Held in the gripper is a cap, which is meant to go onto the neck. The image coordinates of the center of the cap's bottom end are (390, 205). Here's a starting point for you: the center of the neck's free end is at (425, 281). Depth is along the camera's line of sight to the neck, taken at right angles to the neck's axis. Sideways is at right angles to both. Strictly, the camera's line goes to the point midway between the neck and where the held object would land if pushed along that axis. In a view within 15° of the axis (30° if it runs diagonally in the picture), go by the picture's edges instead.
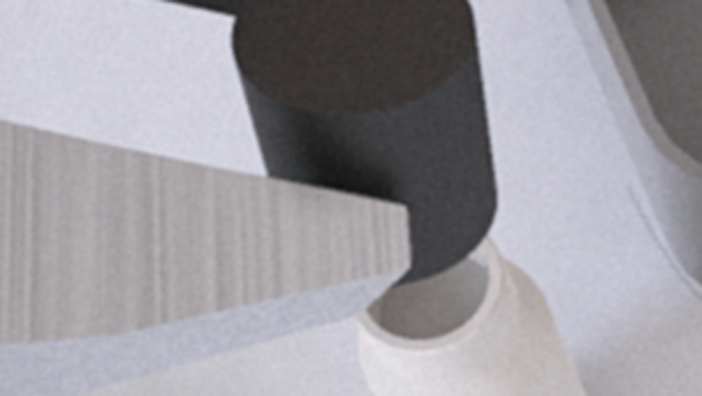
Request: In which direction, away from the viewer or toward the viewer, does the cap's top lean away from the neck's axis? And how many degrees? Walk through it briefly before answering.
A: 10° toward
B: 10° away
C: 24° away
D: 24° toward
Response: Leading end at (390, 205)
20 mm back along its center line: (365, 83)
If it were straight, that would be at (344, 120)
The difference has a component of 28.3 px away from the viewer
At about 8.05 px/mm, that's 28.3 / 8.05 = 3.5 mm
Its top leans asin(3.5 / 20) = 10° that way, so its leading end points toward the viewer
=> B
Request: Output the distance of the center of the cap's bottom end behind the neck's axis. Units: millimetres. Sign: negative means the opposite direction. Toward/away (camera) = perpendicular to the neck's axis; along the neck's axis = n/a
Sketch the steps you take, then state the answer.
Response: Leading end at (390, 205), neck at (425, 281)
Gap along the axis ≈ 19.5 mm
Pushed straight on, it lands at (428, 274)
Its miss has a component of 4.4 px away from the viewer
Scale that way ≈ 7.06 px/mm
Offset = 4.4 / 7.06 = 0.6 mm
=> 0.6
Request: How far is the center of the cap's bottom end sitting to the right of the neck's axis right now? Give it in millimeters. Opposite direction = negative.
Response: 0.8
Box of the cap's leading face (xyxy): [280, 128, 498, 288]
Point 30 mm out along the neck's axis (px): (363, 170)
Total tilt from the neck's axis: 15°
